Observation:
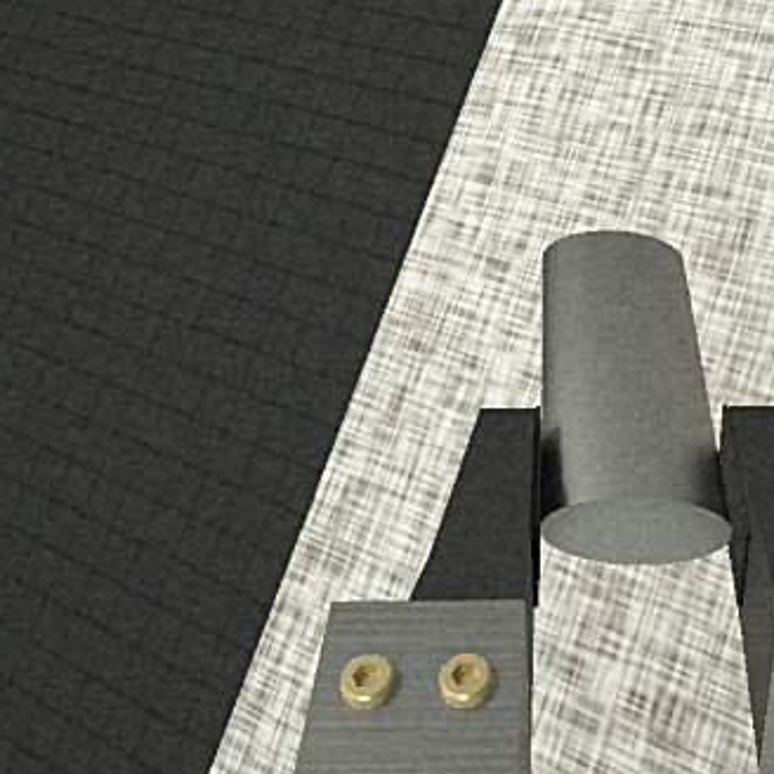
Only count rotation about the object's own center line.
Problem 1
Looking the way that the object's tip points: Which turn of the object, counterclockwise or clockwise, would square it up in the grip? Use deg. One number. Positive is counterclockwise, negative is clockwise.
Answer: +5
